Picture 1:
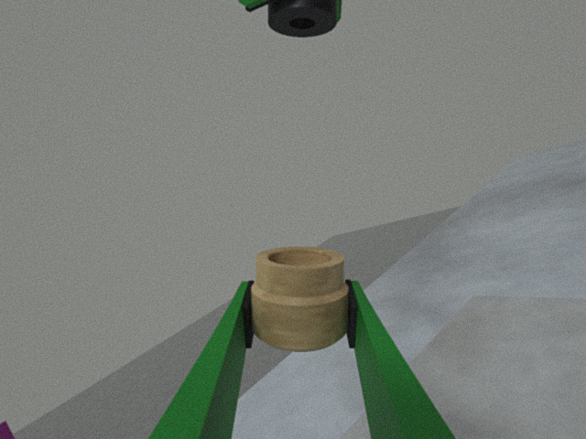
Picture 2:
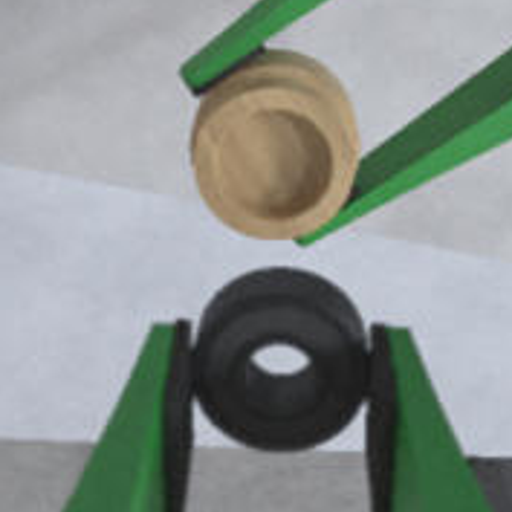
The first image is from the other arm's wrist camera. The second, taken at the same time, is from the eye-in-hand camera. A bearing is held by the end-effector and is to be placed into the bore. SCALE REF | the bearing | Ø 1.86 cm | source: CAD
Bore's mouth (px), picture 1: [299, 256]
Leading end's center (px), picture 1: [302, 23]
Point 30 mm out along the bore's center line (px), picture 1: [299, 156]
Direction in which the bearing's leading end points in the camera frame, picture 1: [-0.01, 0.99, 0.13]
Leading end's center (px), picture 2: [281, 344]
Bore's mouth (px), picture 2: [274, 166]
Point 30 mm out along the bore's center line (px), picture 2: [271, 235]
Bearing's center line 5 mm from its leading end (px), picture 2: [279, 367]
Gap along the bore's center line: 65 mm
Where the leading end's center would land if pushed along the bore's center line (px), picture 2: [284, 156]
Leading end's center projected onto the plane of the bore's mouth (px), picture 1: [301, 258]

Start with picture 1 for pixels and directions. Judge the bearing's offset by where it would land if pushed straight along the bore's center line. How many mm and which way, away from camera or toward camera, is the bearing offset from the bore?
2 mm toward the camera.

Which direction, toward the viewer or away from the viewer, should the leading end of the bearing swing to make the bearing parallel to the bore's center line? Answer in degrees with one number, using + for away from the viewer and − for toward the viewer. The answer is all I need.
+1

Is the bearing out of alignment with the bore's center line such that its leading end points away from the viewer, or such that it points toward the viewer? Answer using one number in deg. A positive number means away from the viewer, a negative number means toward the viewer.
-1
